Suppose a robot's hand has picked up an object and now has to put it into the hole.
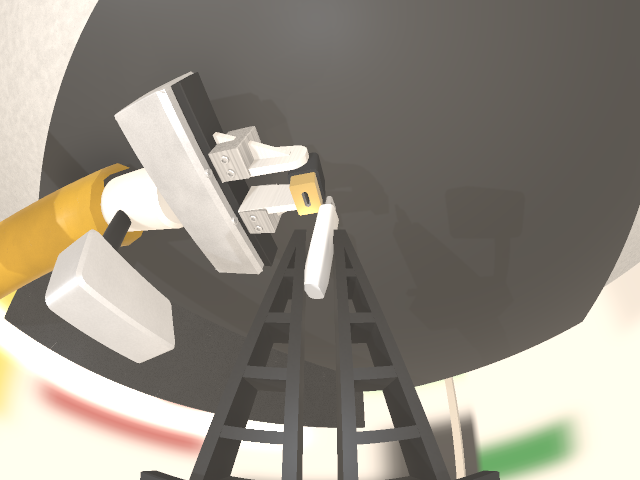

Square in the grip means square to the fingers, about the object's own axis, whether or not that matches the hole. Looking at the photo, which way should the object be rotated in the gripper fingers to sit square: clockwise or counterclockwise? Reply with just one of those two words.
clockwise
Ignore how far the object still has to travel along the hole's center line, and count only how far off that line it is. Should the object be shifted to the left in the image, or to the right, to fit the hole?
It should be shifted to the left.
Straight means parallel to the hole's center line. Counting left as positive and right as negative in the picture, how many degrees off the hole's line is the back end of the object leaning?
9.2°
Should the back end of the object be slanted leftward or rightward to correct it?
It should be slanted rightward.
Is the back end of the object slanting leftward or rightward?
It slants leftward.
